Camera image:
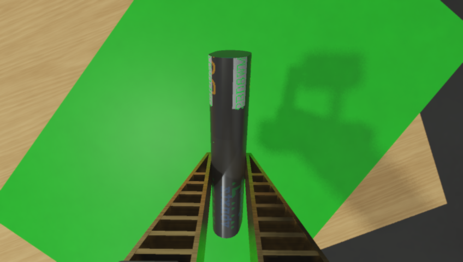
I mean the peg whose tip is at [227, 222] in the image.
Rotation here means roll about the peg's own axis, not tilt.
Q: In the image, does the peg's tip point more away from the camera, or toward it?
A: away

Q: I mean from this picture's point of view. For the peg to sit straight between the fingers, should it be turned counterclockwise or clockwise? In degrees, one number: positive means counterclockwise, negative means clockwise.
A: 17
